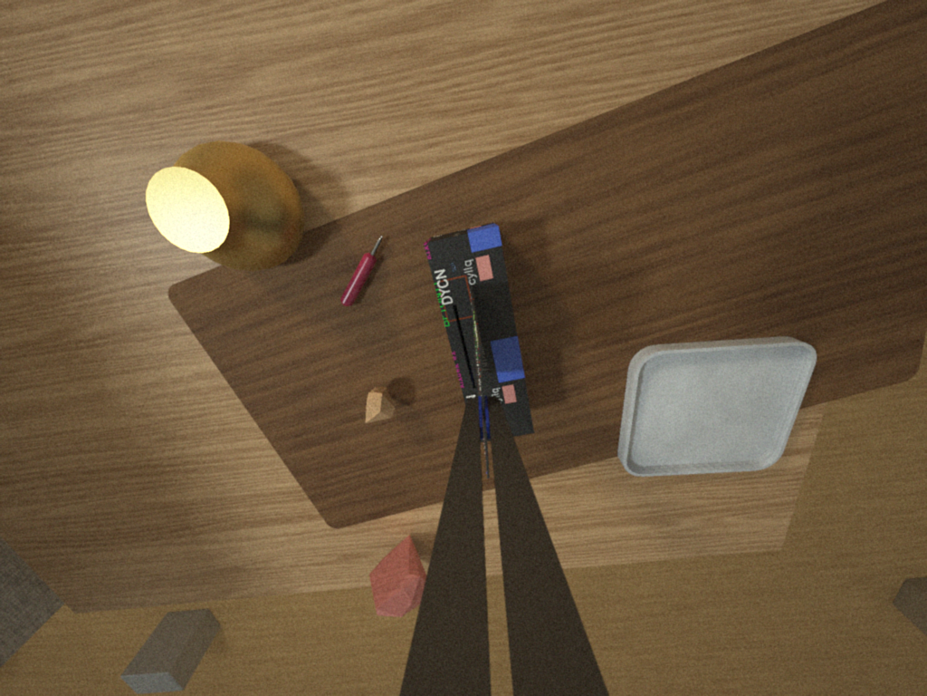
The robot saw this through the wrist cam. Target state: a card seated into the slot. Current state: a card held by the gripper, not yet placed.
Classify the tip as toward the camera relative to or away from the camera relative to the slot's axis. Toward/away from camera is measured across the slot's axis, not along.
toward
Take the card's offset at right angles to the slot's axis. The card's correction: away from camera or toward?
Away from the camera.
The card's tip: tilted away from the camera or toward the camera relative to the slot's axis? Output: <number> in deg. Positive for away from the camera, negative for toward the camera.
0
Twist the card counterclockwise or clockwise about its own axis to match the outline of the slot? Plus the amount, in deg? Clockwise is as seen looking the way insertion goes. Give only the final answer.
counterclockwise, 8°
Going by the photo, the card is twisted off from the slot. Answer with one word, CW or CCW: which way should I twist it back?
CCW
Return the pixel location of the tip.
[474, 331]
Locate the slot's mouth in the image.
[465, 349]
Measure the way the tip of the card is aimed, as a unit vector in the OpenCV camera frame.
[-0.01, -0.38, 0.92]
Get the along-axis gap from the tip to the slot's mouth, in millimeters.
1.3 mm
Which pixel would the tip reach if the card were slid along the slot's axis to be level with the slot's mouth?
[474, 331]
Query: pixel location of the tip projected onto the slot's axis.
[465, 350]
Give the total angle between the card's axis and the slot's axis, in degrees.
1°
